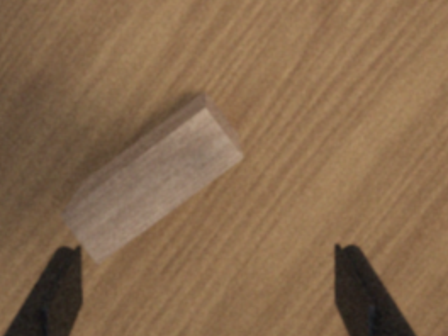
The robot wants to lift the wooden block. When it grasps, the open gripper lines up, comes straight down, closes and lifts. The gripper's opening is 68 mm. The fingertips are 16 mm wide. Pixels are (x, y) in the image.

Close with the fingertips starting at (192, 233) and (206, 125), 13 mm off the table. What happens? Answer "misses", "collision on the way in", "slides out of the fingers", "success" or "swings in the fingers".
collision on the way in
